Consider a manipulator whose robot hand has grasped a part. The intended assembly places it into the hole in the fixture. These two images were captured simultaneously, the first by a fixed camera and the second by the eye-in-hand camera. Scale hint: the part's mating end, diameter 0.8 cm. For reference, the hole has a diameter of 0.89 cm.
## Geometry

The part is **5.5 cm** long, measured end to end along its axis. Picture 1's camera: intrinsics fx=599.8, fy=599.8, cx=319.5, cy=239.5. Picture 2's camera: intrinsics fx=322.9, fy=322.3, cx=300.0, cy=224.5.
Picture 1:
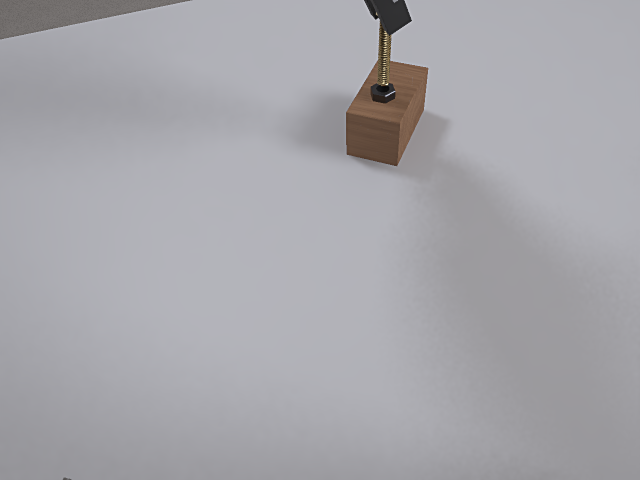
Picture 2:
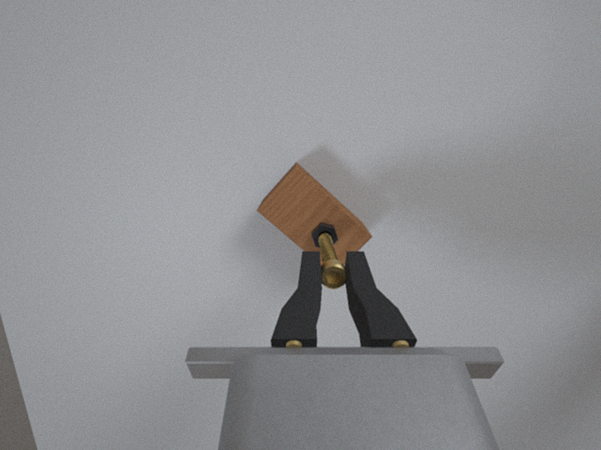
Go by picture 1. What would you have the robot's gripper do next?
It's lined up and straight, so slide it straight in.
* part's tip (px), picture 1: (383, 82)
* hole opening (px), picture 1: (382, 88)
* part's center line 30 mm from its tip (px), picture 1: (385, 40)
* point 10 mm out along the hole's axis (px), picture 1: (383, 75)
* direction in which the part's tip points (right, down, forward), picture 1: [0.04, 0.66, 0.75]
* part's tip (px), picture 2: (325, 239)
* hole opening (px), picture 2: (324, 237)
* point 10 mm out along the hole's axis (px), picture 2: (326, 242)
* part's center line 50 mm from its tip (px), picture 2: (333, 273)
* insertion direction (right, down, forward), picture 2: [0.00, -0.27, 0.96]
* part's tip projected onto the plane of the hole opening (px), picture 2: (324, 237)
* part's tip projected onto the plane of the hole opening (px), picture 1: (382, 88)
